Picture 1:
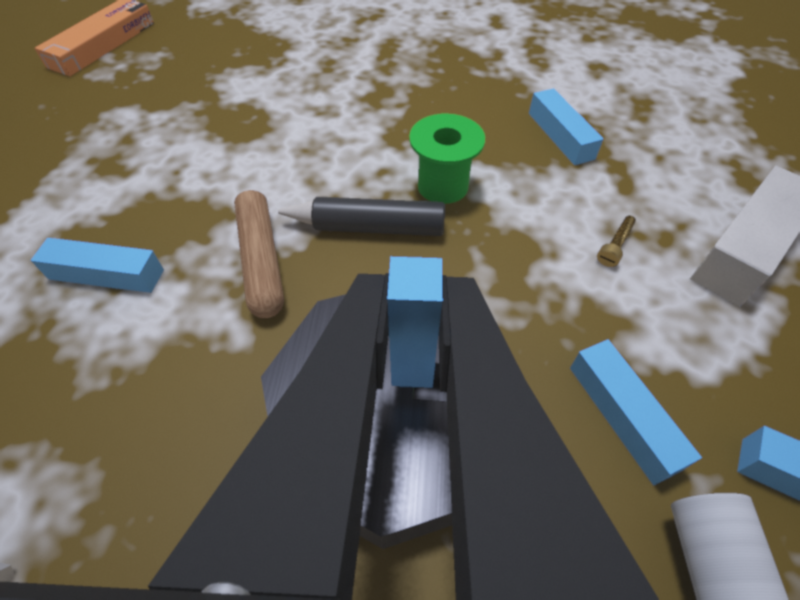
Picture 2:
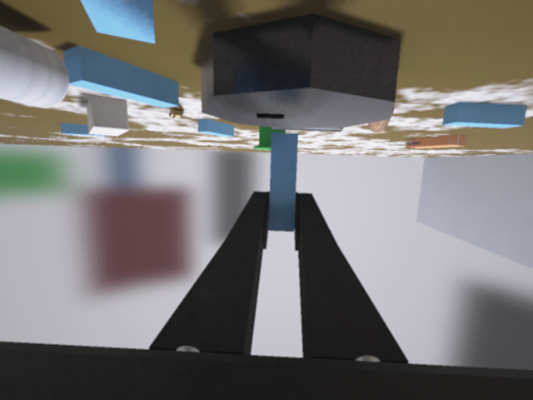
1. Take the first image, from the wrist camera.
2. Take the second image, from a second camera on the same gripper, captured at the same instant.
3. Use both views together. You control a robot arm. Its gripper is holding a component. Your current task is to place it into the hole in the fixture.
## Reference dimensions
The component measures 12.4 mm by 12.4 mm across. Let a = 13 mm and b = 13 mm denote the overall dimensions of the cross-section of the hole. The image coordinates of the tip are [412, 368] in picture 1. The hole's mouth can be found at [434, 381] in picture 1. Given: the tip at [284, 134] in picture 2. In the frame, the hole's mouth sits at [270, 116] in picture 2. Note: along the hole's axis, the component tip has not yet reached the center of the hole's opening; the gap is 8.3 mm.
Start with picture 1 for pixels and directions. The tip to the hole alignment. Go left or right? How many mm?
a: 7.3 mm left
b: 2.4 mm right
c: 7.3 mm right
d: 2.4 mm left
c
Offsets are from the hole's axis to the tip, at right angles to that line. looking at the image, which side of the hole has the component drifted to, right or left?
left
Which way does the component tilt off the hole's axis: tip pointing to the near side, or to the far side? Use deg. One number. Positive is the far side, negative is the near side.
0.6
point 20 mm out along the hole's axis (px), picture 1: [438, 350]
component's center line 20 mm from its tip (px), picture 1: [413, 335]
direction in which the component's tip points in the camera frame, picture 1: [0.00, 0.57, 0.82]
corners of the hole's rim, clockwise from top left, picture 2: [255, 113], [284, 114], [283, 119], [257, 118]
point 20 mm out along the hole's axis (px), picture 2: [268, 158]
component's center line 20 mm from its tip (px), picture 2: [283, 176]
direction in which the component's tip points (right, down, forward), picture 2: [0.03, -0.99, -0.15]
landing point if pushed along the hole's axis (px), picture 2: [285, 116]
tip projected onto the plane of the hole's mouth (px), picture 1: [412, 380]
